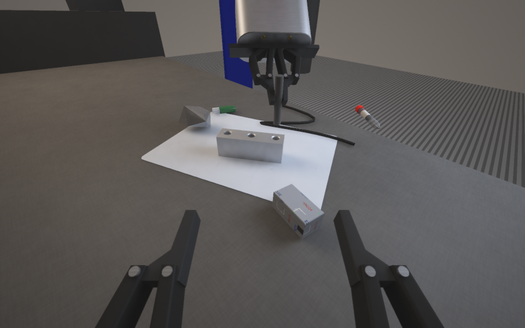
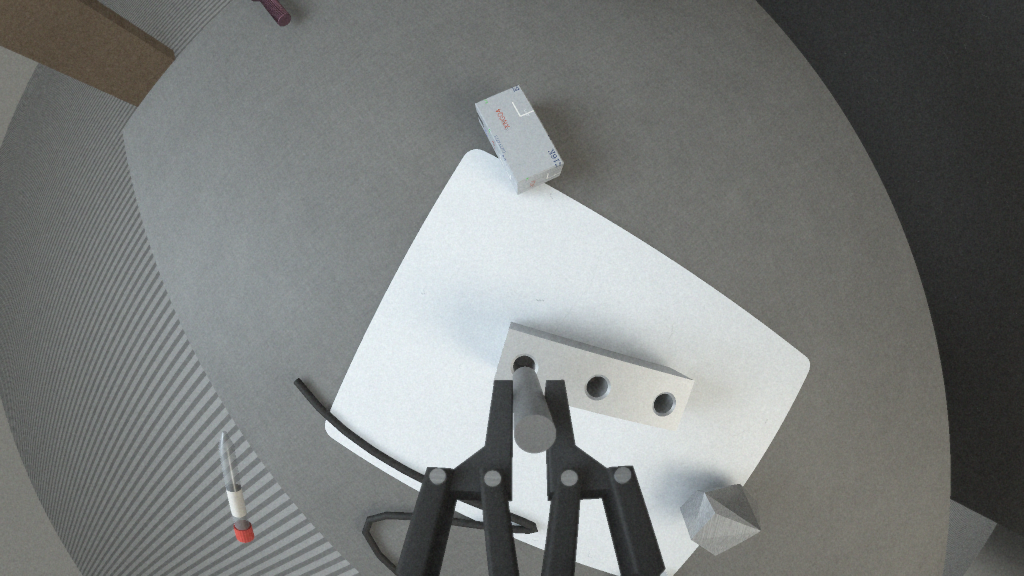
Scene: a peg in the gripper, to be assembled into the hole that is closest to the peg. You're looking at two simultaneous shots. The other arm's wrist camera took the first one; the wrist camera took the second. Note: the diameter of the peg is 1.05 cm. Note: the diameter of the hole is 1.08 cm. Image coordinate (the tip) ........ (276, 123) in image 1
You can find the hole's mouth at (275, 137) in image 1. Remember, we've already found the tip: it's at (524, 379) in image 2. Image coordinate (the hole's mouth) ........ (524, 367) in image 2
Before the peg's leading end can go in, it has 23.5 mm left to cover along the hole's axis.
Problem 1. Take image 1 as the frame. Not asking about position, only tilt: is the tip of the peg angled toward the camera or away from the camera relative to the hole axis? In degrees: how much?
2° away

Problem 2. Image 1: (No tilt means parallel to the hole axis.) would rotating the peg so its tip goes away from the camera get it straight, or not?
no

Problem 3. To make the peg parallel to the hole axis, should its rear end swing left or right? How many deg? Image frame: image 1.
1° right
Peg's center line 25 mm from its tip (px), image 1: (277, 106)
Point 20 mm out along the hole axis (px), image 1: (276, 125)
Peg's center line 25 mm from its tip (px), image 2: (527, 394)
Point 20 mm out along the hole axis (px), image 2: (524, 377)
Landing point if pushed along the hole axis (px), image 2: (524, 367)
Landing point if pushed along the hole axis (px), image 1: (275, 137)
